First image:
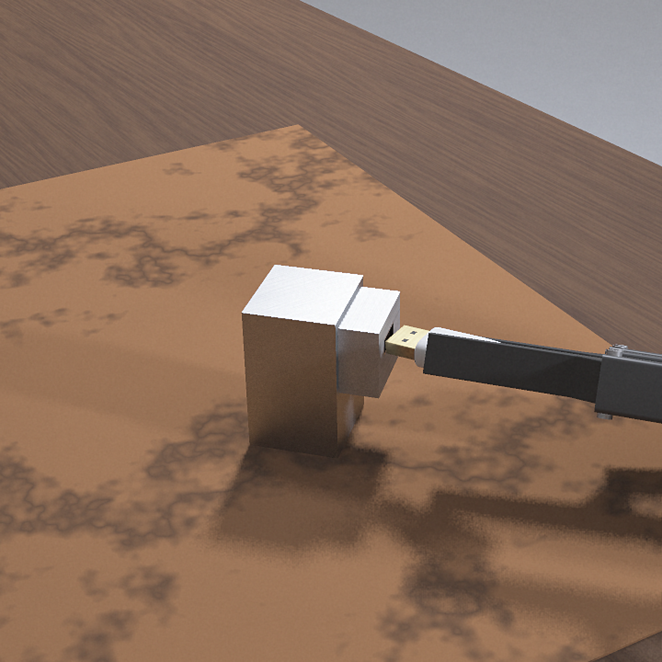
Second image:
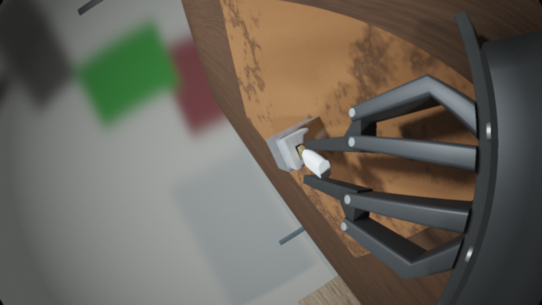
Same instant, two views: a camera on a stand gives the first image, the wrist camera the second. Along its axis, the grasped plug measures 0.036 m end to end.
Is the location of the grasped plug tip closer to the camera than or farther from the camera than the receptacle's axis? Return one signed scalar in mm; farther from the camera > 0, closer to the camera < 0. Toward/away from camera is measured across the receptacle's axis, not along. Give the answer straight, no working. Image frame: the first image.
0.2
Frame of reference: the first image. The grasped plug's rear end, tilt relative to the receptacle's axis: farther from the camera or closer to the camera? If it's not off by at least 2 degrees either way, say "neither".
closer
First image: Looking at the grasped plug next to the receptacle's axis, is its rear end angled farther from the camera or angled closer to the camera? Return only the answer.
closer
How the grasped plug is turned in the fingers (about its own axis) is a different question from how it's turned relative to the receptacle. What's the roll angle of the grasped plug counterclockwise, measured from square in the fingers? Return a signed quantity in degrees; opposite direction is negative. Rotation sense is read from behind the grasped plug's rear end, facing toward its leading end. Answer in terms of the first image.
31
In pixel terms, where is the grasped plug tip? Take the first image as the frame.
(395, 339)
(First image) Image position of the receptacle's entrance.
(388, 338)
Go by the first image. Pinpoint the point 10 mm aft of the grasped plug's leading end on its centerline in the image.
(421, 345)
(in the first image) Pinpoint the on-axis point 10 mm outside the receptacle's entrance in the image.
(418, 342)
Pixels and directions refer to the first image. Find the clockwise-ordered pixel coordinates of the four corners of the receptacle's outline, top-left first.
(393, 322), (393, 335), (383, 354), (383, 341)
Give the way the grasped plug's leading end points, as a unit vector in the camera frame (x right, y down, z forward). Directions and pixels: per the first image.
[-0.82, -0.20, 0.54]
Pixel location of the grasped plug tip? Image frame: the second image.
(301, 151)
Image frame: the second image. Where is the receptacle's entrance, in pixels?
(300, 151)
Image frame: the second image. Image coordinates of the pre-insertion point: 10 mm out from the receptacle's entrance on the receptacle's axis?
(305, 152)
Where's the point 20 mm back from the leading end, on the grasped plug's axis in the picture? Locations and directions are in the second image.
(313, 161)
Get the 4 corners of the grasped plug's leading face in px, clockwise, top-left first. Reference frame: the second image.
(297, 147), (301, 144), (305, 156), (301, 158)
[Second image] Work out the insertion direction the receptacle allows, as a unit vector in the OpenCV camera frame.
[-0.29, -0.05, 0.96]
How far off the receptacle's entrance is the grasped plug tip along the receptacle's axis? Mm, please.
2.1 mm
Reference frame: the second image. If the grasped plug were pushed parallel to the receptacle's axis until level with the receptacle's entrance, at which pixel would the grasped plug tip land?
(300, 151)
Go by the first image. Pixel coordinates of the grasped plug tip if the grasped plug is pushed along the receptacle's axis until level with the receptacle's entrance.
(388, 338)
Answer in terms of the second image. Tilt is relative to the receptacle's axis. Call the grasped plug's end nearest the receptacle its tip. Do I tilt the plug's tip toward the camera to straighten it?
No.
